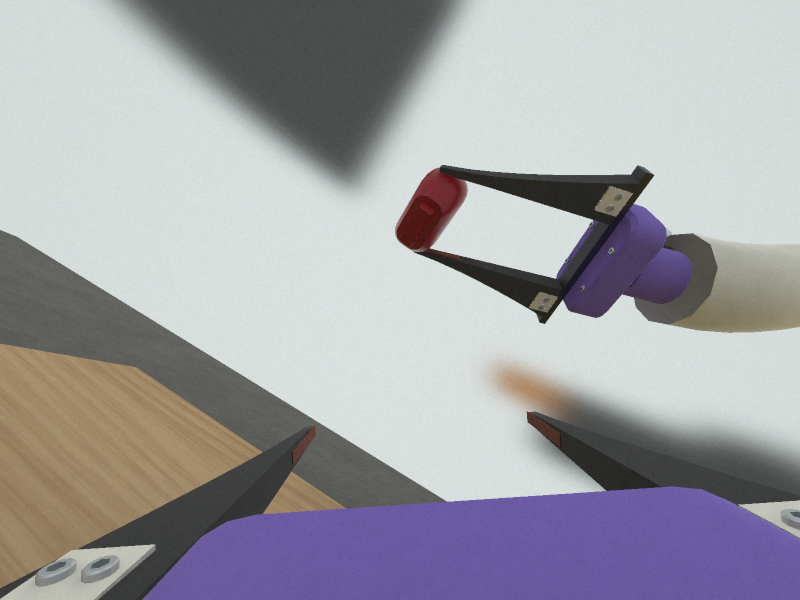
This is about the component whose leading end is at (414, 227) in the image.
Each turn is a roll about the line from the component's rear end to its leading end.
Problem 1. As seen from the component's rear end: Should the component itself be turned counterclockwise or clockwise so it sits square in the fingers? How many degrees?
Clockwise, 13°
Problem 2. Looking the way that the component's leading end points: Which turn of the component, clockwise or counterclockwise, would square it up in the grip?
Clockwise
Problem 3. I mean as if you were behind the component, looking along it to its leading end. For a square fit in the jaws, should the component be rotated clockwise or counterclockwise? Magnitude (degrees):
Clockwise, 13°
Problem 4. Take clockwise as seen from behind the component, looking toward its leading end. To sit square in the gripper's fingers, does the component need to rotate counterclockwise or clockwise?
Clockwise
